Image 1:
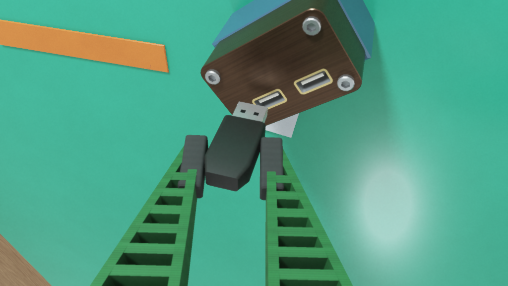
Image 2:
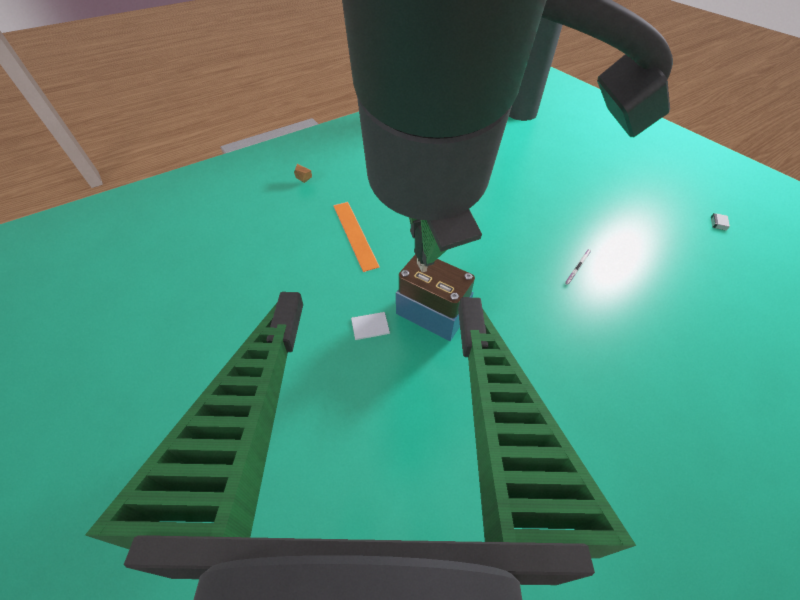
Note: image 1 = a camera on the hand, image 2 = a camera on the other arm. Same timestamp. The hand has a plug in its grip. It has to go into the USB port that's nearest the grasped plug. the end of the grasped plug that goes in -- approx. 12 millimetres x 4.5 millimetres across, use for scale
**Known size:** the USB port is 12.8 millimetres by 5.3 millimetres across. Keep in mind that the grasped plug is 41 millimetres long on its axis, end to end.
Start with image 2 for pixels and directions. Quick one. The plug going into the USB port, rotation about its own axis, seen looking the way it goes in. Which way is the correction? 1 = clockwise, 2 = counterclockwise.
2
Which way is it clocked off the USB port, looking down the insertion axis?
Clockwise
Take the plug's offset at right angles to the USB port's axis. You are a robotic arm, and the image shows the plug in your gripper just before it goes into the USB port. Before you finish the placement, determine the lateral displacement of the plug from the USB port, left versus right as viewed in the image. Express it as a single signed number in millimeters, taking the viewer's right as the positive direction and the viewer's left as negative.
-1.8 mm
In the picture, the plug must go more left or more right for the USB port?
More right
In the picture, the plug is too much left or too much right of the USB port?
Too much left
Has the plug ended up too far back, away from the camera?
Yes
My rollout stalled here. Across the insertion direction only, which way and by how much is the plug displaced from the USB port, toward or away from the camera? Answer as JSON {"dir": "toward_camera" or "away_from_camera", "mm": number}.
{"dir": "away_from_camera", "mm": 4.6}
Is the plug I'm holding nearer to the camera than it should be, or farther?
It's farther than it should be.
